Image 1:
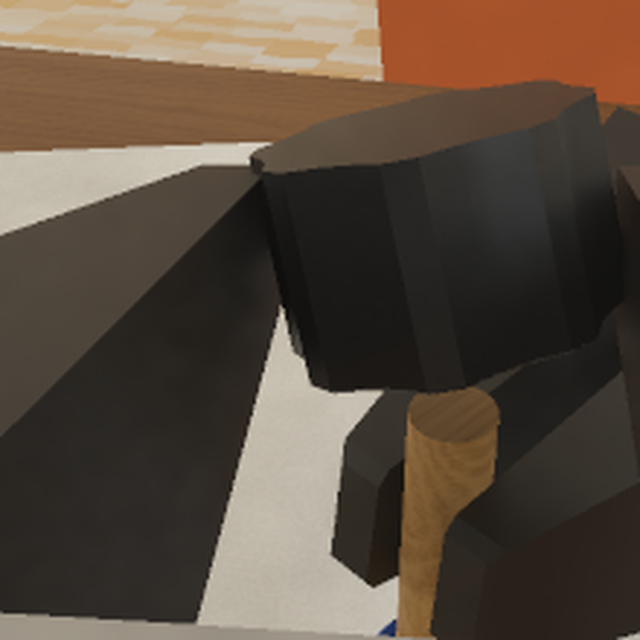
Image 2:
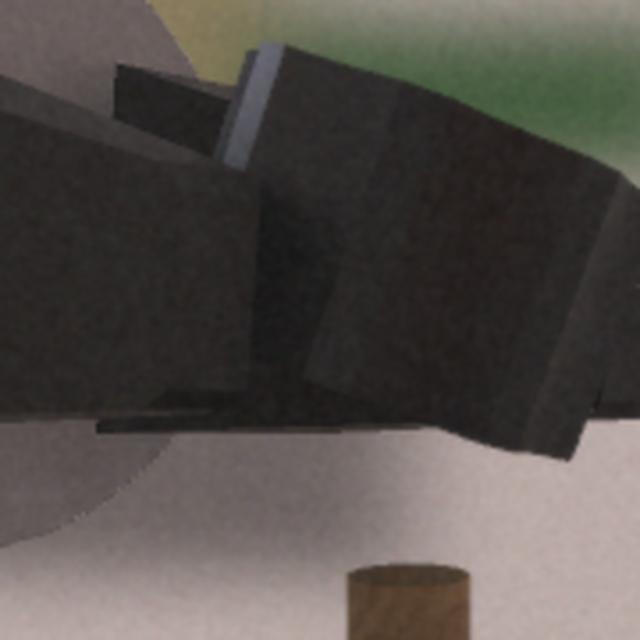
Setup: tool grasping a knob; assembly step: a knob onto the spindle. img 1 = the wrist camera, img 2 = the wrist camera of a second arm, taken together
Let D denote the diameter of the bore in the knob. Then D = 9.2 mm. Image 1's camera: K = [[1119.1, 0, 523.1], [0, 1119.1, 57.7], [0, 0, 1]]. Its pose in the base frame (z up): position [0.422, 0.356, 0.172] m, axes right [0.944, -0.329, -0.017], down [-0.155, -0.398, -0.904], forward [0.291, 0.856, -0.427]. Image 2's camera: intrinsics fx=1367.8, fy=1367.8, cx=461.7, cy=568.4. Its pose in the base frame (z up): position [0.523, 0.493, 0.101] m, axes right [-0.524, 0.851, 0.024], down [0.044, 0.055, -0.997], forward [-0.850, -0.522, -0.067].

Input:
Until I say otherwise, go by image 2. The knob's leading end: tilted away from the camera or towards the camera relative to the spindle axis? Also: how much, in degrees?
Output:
away, 2°
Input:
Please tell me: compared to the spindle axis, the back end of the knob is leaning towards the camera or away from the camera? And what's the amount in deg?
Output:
towards, 2°
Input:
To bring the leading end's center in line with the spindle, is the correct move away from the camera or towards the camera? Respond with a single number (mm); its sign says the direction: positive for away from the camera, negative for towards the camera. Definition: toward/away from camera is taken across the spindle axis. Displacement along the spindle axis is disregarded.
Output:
-3.0
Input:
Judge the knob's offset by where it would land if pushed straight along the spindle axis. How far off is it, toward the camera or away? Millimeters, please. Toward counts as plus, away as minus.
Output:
-3.0 mm
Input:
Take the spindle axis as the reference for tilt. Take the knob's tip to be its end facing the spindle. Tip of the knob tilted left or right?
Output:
Left
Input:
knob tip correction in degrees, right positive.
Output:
20
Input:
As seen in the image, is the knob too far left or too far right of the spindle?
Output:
Too far left
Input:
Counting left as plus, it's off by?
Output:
2.6 mm
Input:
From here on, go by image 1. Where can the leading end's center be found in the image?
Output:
[463, 320]
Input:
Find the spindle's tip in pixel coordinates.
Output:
[453, 412]
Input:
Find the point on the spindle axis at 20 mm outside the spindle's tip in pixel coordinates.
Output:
[466, 233]
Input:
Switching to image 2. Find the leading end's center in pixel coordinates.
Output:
[369, 384]
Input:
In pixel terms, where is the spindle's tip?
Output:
[408, 574]
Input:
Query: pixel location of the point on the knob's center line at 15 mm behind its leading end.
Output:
[441, 181]
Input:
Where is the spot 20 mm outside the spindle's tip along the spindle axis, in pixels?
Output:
[405, 289]
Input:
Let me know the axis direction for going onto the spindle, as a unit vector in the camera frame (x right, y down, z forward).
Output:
[0.00, 0.98, 0.19]
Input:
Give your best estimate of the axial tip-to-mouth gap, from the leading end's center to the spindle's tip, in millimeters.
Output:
13.3 mm
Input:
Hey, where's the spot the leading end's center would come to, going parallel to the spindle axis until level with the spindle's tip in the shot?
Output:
[372, 567]
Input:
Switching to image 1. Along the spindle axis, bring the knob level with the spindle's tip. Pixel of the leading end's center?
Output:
[454, 439]
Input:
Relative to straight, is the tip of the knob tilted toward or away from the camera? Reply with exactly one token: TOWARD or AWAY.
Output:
TOWARD
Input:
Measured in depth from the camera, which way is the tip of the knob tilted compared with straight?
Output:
Toward the camera
